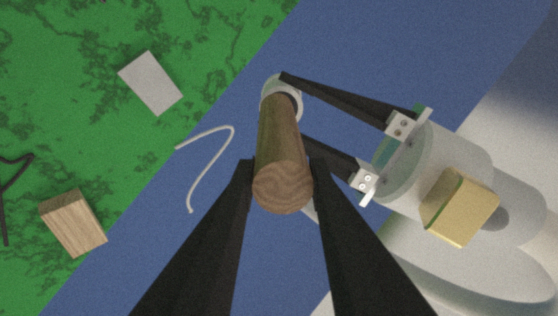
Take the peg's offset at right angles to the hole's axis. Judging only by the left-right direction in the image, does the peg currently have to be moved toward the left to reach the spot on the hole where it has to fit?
No
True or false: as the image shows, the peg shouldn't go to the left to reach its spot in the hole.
True
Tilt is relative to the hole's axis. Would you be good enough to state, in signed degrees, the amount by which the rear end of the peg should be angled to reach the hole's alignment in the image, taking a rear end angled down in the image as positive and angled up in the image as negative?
-2°
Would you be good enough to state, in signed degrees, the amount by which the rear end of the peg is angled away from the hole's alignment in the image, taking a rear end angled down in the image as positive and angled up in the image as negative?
+2°
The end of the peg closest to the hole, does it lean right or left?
It leans left.
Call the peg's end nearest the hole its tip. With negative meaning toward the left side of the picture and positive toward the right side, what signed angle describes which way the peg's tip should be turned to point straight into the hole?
+2°
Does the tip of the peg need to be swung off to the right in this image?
Yes.
